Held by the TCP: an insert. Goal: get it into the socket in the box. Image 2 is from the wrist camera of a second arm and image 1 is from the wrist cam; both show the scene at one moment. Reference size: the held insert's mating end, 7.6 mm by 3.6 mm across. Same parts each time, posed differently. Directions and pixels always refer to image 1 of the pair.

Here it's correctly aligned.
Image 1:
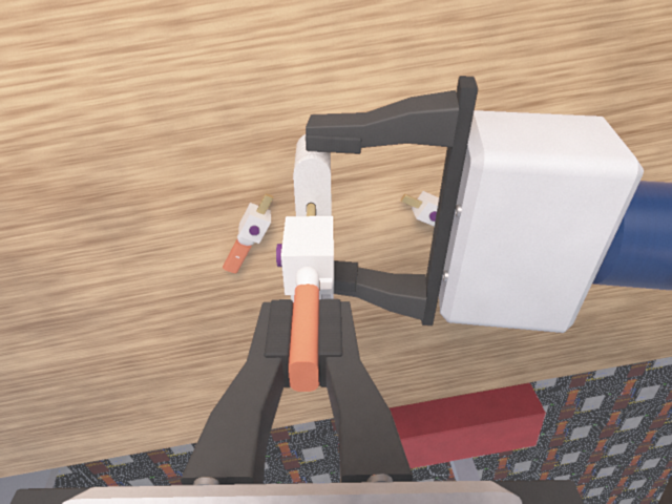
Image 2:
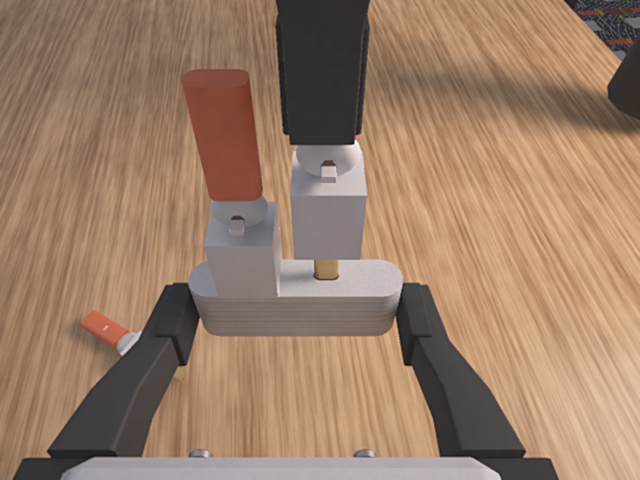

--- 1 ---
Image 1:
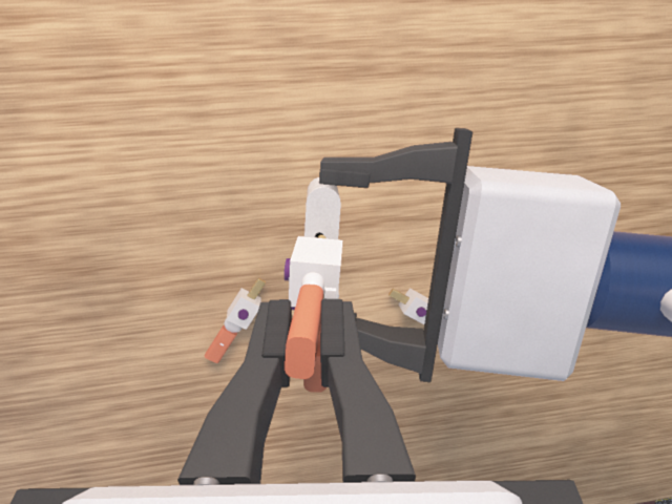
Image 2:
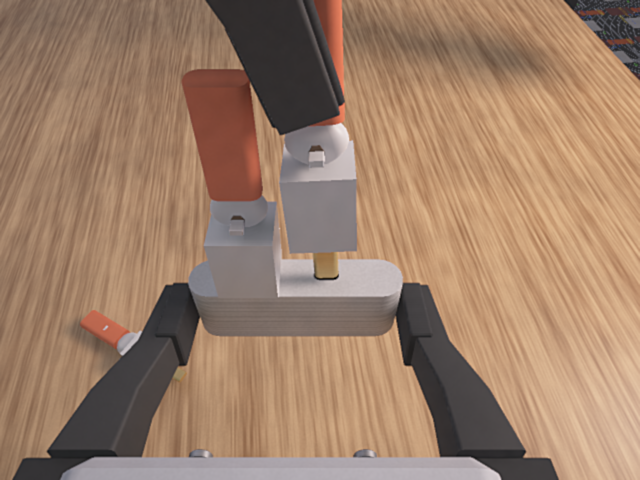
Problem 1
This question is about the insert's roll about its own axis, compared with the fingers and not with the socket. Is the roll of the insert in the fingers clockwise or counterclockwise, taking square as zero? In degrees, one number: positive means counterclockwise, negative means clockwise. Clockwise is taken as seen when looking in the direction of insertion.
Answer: -5
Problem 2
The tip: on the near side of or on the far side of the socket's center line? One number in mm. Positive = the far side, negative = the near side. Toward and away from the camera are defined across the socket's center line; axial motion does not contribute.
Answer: +0.1
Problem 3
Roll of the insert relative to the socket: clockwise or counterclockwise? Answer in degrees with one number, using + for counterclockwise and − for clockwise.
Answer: 0
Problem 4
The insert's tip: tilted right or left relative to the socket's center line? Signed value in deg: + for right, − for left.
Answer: +5
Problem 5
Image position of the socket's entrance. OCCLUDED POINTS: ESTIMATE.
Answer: (319, 241)
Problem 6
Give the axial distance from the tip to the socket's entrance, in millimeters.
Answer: 2.4 mm

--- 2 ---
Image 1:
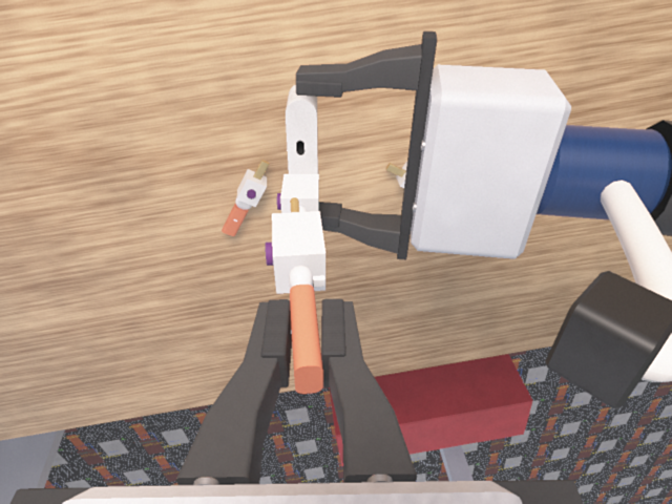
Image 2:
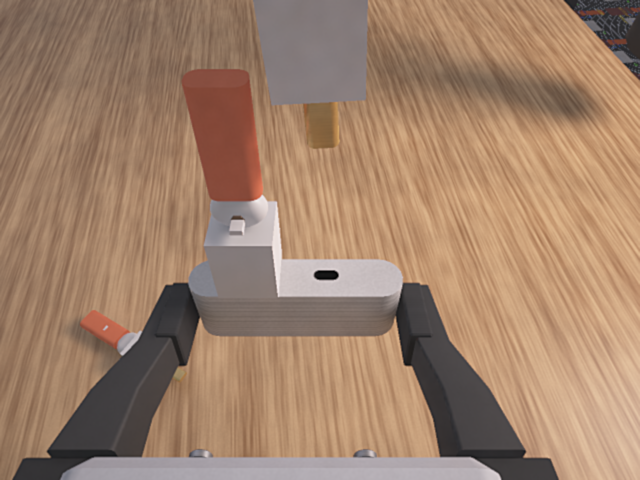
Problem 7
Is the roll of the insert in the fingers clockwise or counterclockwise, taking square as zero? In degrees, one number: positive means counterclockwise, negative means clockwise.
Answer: -1
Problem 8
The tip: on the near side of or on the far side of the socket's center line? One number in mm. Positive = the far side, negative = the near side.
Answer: +1.3
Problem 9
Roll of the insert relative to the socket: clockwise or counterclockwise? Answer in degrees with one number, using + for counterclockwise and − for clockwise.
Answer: 0
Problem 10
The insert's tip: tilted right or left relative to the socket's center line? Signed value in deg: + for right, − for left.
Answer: -6
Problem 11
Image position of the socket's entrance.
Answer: (300, 147)
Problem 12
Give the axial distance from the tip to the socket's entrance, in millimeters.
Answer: 49.2 mm

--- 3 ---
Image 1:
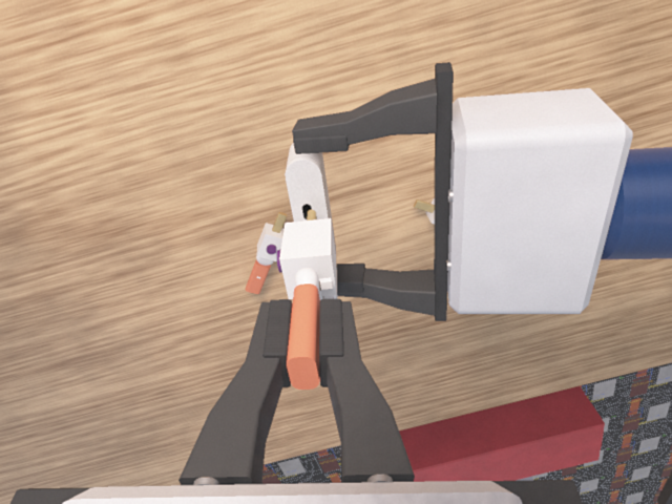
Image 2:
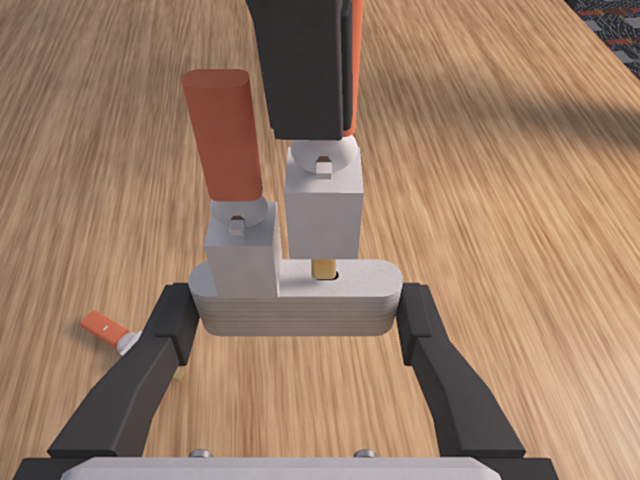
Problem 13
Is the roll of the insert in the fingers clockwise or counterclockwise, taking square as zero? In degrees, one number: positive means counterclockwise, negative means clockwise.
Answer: +6
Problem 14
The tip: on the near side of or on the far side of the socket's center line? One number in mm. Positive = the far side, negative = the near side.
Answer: +0.4
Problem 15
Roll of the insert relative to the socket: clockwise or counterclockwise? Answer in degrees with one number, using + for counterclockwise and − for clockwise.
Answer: -1
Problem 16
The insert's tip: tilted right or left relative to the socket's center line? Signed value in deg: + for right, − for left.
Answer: 0
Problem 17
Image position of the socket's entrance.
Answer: (307, 212)
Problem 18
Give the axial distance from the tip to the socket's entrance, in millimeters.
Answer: 2.9 mm

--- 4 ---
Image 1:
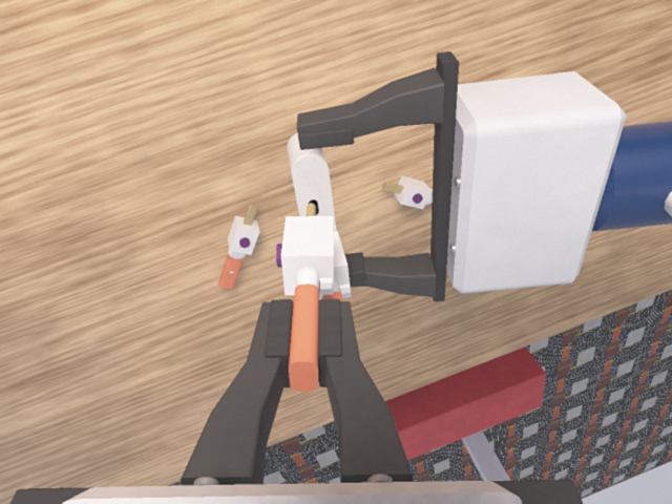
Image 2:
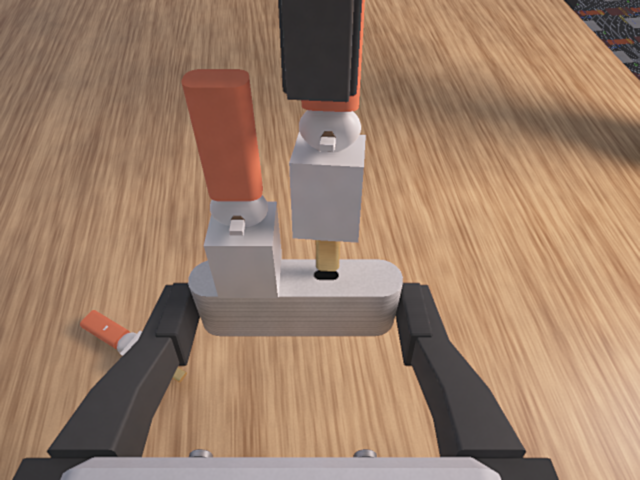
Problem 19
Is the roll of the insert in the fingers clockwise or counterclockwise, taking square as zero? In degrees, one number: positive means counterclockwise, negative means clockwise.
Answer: 0
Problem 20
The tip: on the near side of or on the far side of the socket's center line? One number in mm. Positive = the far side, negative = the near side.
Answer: -0.4
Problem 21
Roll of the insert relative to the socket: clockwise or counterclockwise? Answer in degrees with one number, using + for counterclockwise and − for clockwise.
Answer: -6
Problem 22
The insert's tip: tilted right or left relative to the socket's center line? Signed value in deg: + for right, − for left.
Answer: +9
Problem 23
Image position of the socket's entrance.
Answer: (313, 207)
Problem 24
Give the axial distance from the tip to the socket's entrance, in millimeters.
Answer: 2.4 mm

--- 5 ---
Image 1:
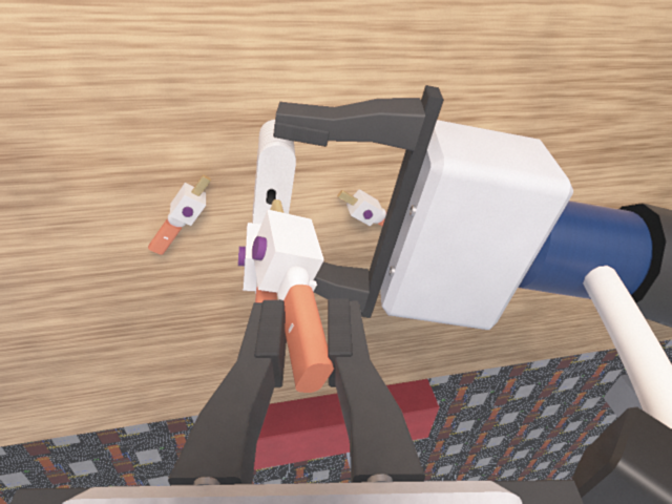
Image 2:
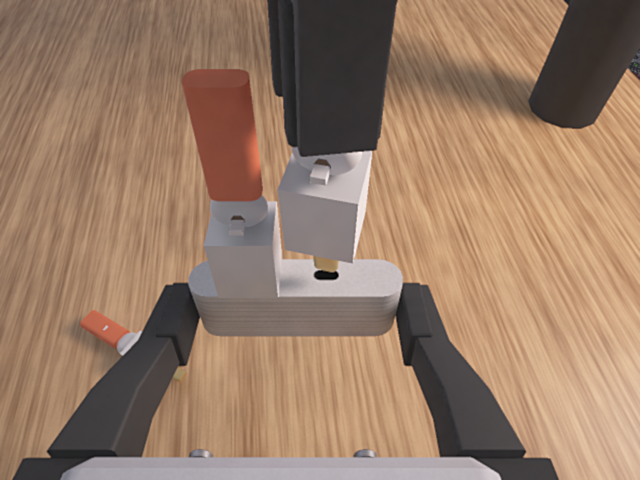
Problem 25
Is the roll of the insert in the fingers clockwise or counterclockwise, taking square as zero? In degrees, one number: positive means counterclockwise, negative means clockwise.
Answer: -25
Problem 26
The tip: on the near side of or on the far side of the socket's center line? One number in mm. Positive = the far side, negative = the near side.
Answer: +0.3
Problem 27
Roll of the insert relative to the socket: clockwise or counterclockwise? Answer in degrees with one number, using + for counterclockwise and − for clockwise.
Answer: -14
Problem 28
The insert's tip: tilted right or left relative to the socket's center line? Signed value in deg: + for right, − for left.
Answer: -7
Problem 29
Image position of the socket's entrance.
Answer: (271, 196)
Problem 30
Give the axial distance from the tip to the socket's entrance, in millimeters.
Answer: 6.7 mm
